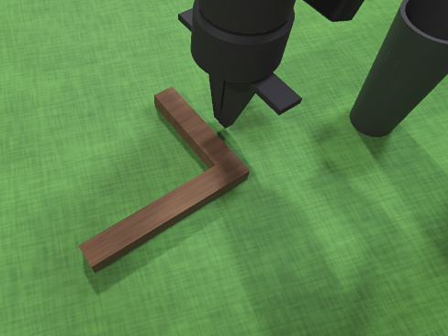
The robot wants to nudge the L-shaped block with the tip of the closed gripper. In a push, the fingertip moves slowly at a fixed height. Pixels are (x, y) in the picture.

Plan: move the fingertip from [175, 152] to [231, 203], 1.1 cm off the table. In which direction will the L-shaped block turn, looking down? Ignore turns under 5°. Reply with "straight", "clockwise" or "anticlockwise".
clockwise
